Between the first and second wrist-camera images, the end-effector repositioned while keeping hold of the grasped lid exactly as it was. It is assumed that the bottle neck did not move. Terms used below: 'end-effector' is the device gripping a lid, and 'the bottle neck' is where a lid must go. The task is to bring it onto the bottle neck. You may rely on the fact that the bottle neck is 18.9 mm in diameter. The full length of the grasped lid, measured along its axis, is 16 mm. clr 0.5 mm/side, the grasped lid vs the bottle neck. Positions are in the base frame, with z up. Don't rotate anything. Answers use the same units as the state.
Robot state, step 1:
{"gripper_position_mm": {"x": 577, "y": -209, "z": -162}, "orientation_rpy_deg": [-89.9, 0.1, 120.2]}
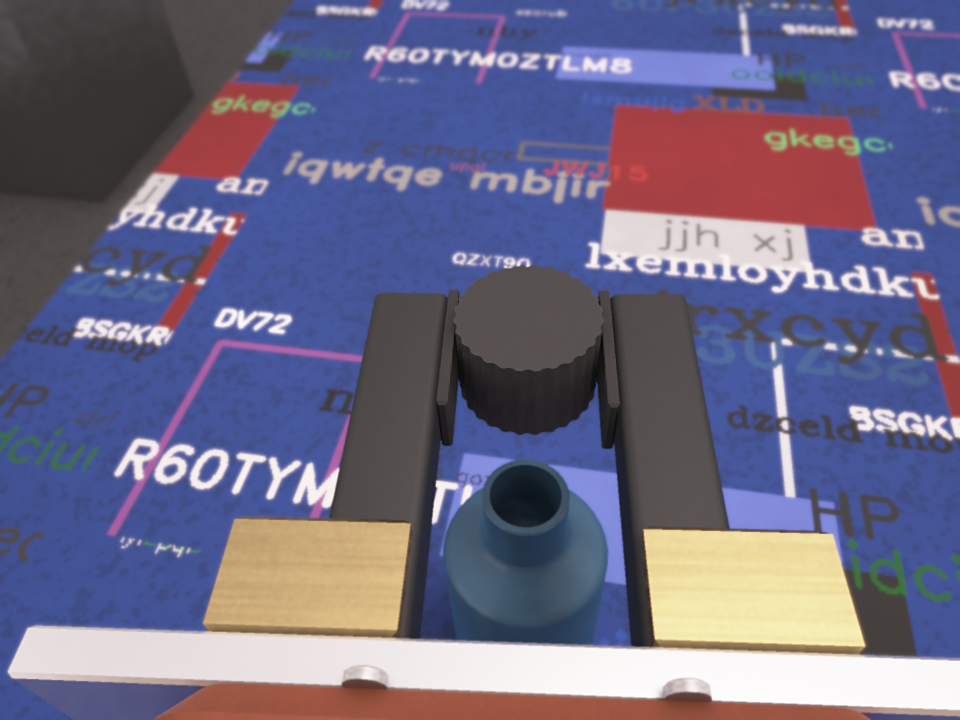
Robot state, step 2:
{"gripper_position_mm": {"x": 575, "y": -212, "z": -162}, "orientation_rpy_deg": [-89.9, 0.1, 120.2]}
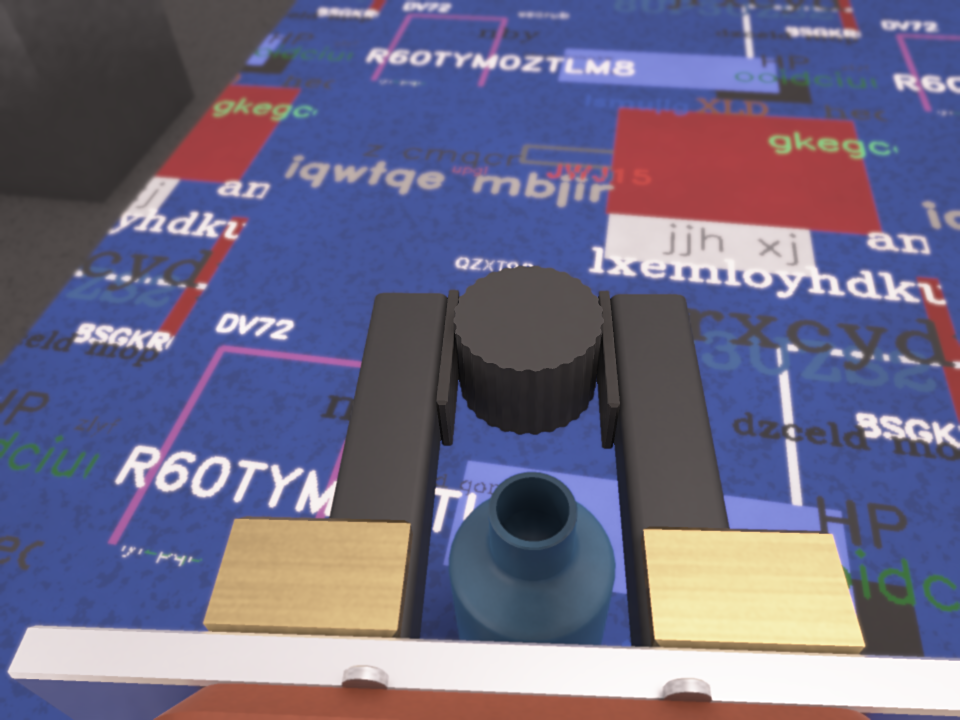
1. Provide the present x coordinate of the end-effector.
575

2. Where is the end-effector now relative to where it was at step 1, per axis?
{"x": -2, "y": -3, "z": 0}
